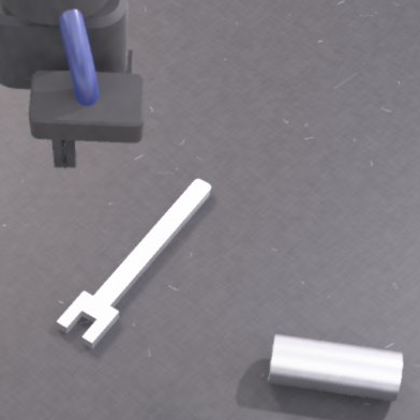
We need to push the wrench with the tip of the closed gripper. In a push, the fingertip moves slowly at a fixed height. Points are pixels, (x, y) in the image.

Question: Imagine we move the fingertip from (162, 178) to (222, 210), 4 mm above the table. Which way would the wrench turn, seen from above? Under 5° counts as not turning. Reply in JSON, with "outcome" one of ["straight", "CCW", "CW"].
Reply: {"outcome": "CW"}
